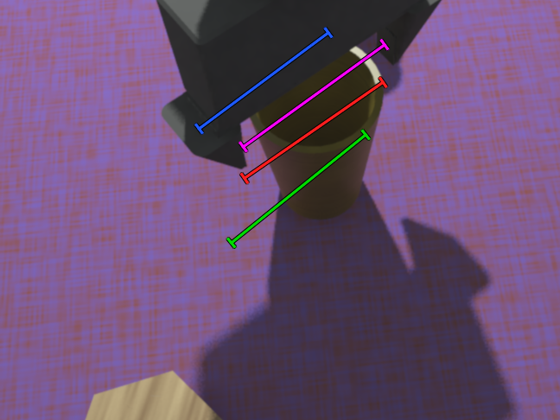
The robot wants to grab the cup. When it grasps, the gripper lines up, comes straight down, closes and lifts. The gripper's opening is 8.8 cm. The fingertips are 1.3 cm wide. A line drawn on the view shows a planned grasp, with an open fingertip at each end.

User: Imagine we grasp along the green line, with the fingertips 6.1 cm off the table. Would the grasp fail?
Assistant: Yes
